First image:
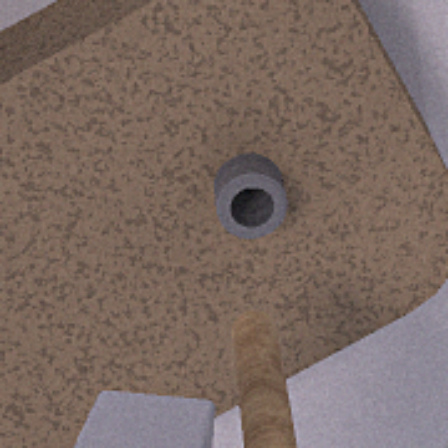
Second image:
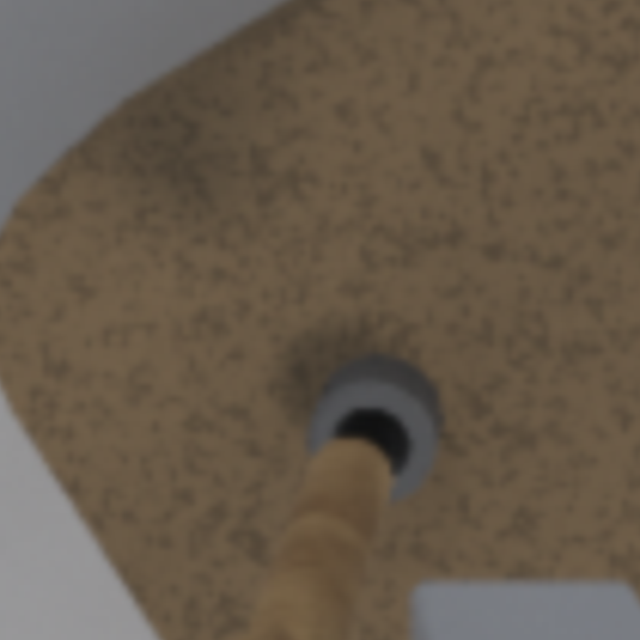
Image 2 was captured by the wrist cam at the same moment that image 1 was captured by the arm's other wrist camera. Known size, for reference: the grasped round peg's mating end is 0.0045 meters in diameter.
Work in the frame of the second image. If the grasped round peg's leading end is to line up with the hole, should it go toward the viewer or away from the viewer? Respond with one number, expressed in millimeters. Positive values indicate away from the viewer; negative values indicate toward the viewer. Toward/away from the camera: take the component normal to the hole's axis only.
4.5

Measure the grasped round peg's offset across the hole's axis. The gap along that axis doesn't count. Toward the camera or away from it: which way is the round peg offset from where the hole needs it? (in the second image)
Toward
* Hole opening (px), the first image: [252, 207]
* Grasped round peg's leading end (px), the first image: [254, 330]
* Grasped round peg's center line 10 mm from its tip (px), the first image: [261, 383]
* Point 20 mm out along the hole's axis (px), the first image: [265, 292]
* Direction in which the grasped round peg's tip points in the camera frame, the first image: [-0.15, -0.28, 0.95]
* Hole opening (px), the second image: [370, 445]
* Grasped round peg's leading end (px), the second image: [349, 478]
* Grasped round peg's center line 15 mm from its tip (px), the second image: [315, 582]
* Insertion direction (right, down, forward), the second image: [0.16, -0.18, 0.97]
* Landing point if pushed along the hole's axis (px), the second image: [384, 373]
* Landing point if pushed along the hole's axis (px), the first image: [242, 245]
